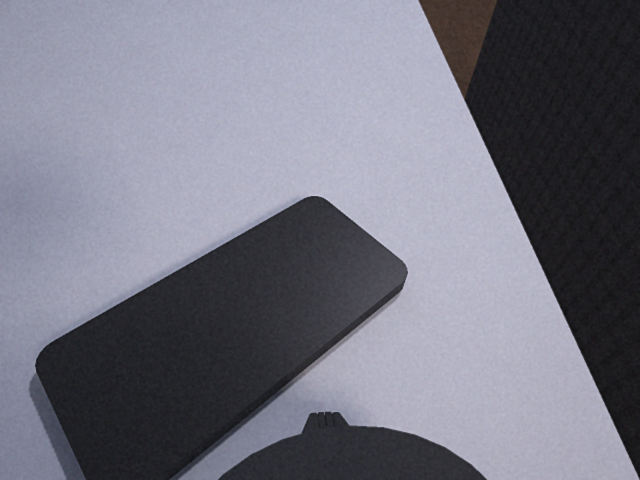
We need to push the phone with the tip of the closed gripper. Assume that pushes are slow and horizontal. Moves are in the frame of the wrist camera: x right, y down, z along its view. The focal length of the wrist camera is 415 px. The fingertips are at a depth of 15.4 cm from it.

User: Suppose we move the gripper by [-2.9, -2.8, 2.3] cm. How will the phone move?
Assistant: It slides along with almost no turn.
